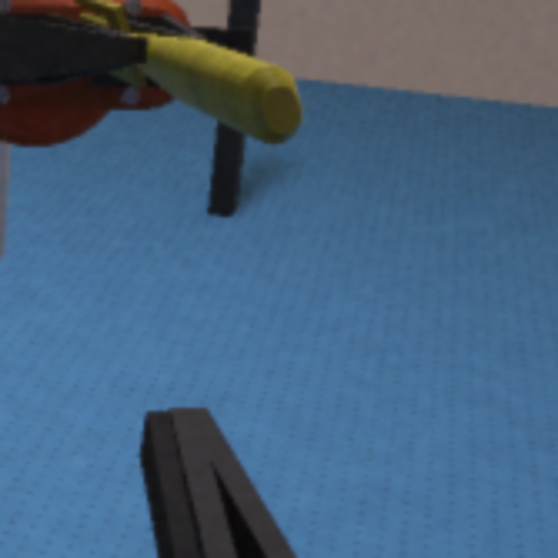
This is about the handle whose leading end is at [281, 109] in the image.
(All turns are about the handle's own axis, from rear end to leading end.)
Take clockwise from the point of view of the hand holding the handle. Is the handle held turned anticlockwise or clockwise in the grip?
Clockwise
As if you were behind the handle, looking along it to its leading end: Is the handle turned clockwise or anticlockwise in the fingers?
Clockwise
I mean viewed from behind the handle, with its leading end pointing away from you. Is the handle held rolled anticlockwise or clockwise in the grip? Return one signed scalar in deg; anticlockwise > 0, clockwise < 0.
-20.8
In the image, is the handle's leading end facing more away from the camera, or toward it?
Toward
